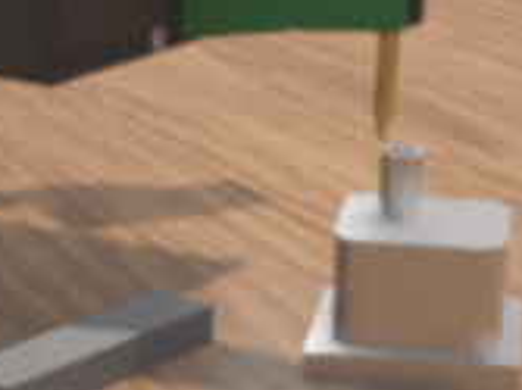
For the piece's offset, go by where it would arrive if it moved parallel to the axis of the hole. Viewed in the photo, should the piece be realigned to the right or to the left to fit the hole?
Right
